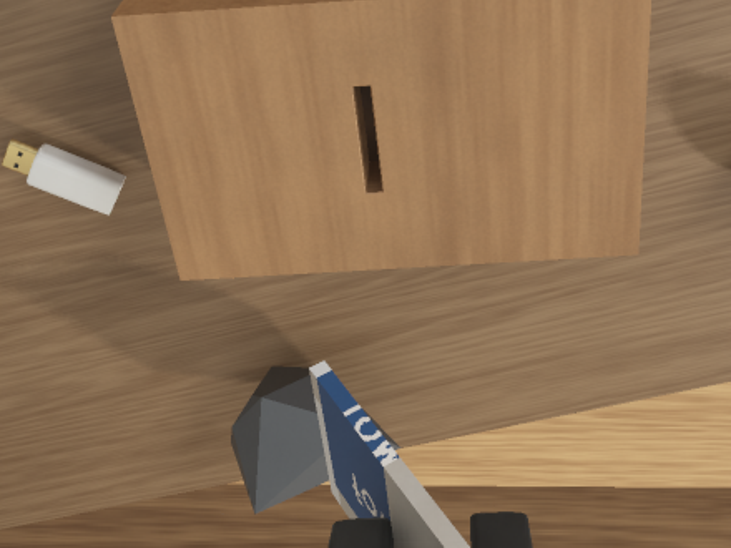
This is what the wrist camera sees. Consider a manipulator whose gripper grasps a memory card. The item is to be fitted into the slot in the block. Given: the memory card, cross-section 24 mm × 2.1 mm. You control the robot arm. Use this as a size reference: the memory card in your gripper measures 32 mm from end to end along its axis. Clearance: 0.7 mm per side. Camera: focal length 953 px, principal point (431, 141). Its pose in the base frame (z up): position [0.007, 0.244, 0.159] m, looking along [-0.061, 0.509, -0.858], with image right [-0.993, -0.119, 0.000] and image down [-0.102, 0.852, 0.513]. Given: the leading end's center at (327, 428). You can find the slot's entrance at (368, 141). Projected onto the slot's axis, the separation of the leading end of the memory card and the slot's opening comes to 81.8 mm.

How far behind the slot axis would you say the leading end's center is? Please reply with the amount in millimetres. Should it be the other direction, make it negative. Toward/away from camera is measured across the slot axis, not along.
-6
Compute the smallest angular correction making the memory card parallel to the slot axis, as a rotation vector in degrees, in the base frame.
[-3, 33, 0]
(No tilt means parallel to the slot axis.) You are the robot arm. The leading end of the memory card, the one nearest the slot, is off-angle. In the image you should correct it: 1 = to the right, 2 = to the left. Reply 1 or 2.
1
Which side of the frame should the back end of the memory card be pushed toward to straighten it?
Left
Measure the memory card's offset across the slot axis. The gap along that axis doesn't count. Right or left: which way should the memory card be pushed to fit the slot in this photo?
It should be pushed to the right.
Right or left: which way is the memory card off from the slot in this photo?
It's off to the left.
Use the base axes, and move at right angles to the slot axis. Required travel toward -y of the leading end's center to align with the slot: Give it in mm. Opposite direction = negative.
-6
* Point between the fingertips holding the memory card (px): (431, 530)
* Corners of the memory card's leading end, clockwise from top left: (308, 367), (323, 359), (344, 483), (331, 491)
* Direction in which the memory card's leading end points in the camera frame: [-0.55, -0.44, 0.71]
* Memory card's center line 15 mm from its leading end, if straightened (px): (315, 529)
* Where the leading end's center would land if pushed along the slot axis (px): (365, 117)
